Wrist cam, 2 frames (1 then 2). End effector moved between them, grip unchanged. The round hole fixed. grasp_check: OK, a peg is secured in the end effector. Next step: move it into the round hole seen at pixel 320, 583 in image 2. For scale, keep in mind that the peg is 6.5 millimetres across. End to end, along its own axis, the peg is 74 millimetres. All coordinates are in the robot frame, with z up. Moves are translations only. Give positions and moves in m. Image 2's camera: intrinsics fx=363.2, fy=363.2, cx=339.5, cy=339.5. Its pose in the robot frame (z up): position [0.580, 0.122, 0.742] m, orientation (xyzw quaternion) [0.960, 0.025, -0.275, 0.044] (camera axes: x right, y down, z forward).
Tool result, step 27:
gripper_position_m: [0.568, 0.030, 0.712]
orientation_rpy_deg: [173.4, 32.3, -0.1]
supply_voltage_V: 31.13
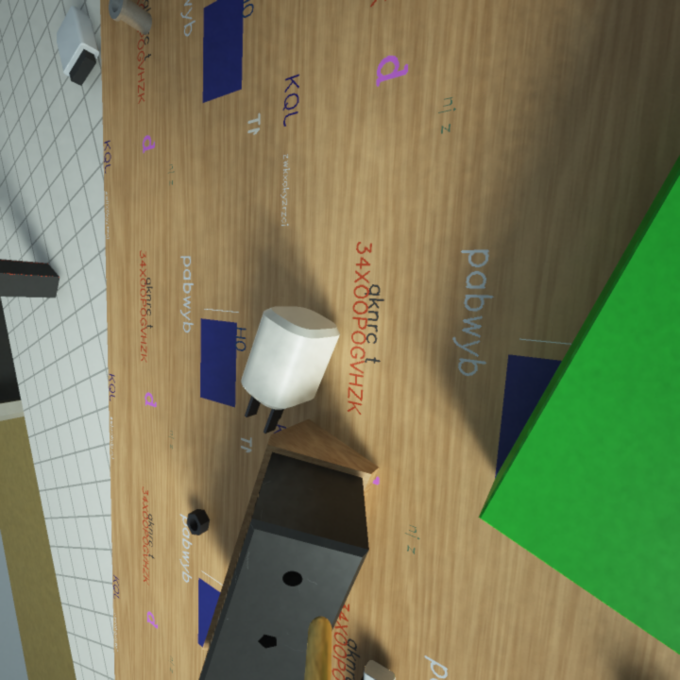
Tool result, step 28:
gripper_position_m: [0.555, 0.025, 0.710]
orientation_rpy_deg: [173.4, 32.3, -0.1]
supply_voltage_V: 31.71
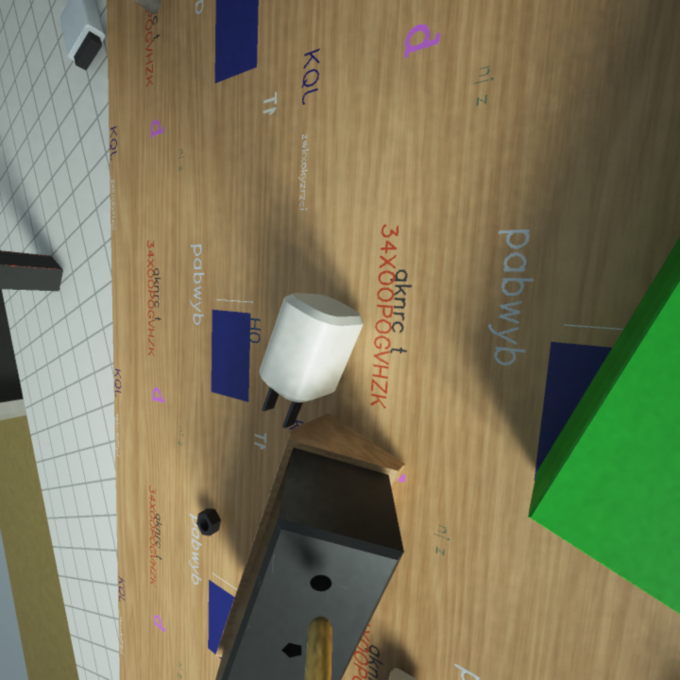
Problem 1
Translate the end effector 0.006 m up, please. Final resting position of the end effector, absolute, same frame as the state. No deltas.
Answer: [0.555, 0.025, 0.716]
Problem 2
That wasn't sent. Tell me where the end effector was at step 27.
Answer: [0.568, 0.030, 0.712]
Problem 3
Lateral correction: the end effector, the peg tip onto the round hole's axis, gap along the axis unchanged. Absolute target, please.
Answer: [0.555, 0.025, 0.710]
